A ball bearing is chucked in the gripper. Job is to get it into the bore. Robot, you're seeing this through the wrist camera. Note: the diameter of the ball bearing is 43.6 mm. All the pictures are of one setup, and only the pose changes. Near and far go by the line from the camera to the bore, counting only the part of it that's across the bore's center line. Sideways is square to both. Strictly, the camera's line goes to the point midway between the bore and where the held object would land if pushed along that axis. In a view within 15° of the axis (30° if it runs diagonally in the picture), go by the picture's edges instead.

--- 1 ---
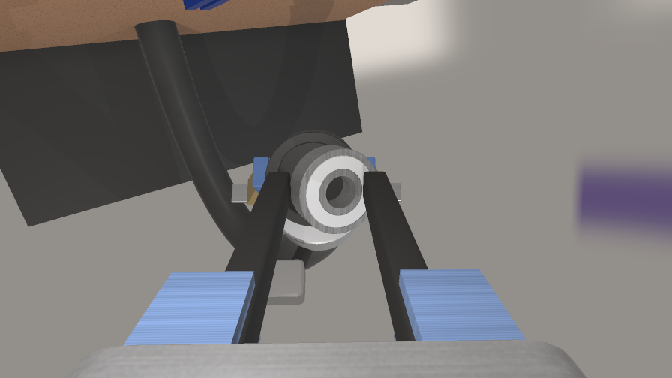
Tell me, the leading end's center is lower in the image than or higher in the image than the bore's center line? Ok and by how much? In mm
higher, 1.1 mm
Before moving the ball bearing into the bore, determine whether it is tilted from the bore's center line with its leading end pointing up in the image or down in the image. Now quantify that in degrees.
up, 1°
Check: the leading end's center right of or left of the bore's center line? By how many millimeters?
right, 8.8 mm
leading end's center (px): (329, 185)
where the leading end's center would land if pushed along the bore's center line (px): (329, 179)

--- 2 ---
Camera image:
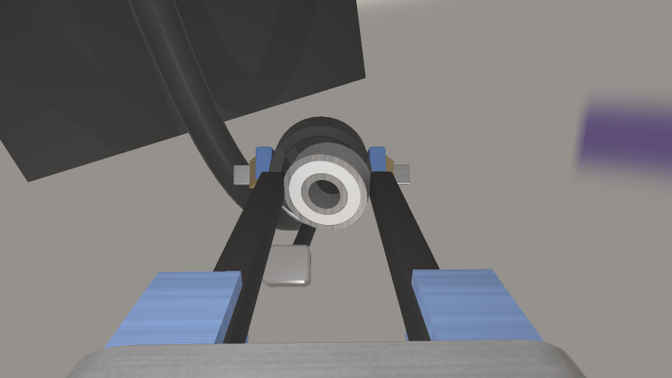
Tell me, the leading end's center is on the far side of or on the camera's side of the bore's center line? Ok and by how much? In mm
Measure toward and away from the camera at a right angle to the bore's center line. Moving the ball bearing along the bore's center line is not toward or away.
camera's side, 0.4 mm
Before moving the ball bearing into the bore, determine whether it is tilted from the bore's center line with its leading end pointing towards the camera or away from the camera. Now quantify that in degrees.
towards, 6°
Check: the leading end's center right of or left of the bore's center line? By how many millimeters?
right, 5.5 mm
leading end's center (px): (330, 180)
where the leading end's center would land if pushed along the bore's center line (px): (330, 175)

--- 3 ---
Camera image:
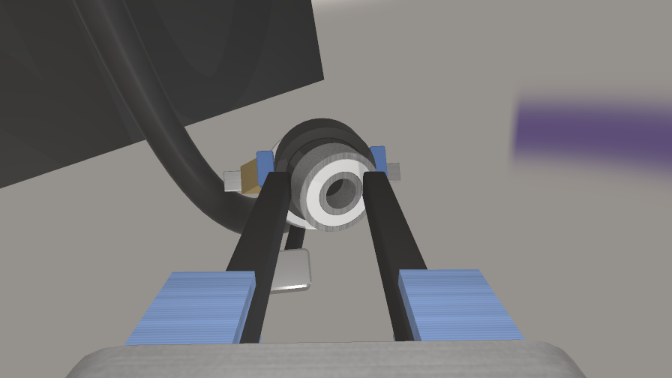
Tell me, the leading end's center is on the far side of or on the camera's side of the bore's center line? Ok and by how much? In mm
camera's side, 0.2 mm
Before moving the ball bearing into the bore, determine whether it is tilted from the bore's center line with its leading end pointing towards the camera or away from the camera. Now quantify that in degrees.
towards, 8°
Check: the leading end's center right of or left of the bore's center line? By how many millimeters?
right, 0.3 mm
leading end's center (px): (329, 182)
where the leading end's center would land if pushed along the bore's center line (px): (327, 177)

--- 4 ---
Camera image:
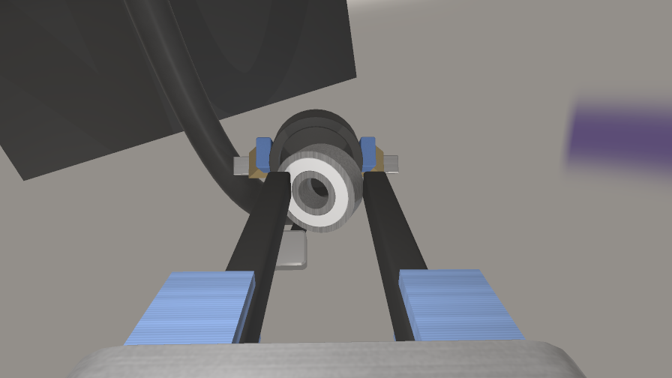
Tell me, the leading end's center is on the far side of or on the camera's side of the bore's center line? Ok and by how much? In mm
far side, 1.7 mm
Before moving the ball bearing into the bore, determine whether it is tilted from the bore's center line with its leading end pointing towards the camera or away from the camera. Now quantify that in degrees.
away, 1°
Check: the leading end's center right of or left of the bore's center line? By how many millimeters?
right, 4.7 mm
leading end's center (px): (325, 183)
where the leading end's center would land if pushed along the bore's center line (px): (324, 165)

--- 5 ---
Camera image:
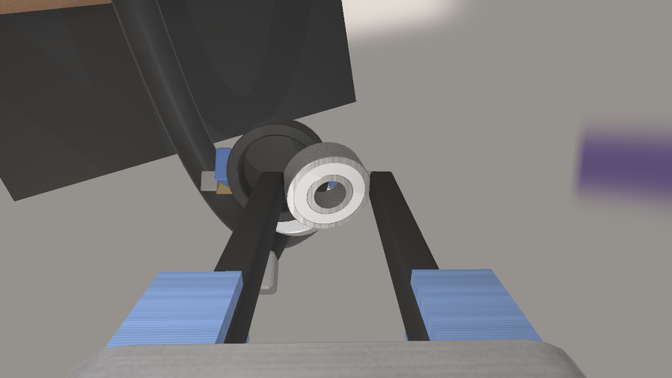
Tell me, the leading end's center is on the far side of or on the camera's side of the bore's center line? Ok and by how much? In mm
camera's side, 7.0 mm
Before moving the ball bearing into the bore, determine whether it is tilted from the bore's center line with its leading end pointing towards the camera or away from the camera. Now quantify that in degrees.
towards, 12°
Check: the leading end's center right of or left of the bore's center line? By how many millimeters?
right, 24.5 mm
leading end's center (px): (323, 179)
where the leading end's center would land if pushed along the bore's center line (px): (323, 174)
